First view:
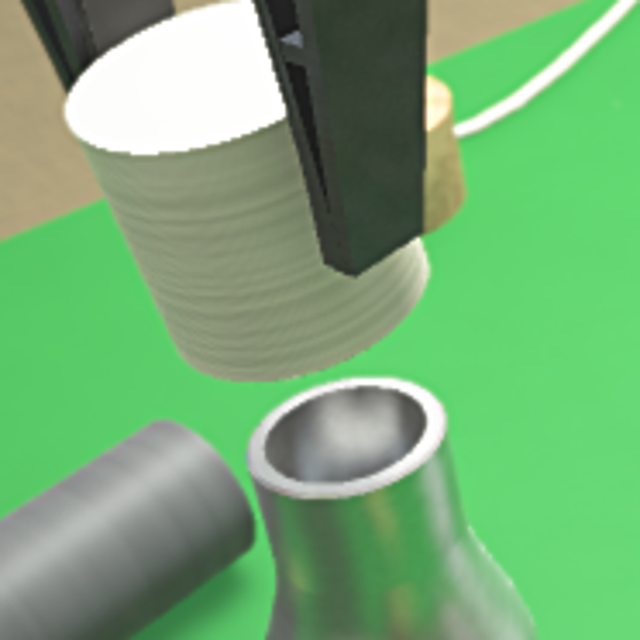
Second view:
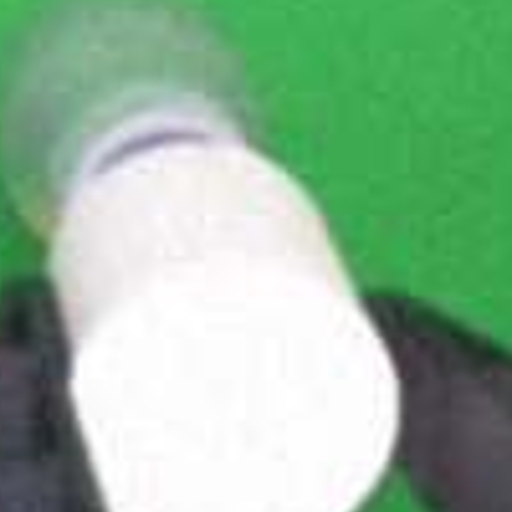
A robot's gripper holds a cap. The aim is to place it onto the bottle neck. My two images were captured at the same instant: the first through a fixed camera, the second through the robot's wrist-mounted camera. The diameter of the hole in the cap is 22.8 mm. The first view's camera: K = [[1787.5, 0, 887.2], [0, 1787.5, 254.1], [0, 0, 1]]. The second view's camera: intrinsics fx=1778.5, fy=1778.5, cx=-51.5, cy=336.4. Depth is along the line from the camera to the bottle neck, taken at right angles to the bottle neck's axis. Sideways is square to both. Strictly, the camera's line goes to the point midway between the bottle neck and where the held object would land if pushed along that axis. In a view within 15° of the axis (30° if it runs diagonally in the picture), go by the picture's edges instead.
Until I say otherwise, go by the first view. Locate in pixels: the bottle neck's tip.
(346, 433)
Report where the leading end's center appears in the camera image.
(302, 298)
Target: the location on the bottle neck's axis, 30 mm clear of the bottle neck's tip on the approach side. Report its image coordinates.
(292, 201)
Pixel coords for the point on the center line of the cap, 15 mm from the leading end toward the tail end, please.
(256, 184)
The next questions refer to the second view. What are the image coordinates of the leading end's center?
(187, 276)
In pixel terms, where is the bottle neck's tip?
(167, 213)
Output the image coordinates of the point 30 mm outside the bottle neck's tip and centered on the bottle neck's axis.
(212, 301)
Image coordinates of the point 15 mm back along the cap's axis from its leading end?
(207, 347)
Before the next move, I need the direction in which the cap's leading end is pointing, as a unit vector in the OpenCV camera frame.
[0.01, -0.45, 0.89]
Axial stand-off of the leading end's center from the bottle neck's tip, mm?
18.6 mm
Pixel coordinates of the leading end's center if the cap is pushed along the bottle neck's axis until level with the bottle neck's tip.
(162, 224)
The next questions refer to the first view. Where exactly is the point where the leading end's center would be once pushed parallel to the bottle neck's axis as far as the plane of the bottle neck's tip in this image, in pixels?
(335, 437)
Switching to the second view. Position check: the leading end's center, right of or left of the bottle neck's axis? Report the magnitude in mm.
1.0 mm left
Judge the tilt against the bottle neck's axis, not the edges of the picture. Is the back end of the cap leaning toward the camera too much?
No
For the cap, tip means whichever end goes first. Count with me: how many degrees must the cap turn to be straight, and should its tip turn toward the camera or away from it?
6 degrees, away from the camera.
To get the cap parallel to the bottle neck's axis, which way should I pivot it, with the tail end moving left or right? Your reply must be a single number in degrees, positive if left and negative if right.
-5
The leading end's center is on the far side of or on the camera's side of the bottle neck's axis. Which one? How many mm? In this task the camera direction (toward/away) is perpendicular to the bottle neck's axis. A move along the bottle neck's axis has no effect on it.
0.8 mm to the far side
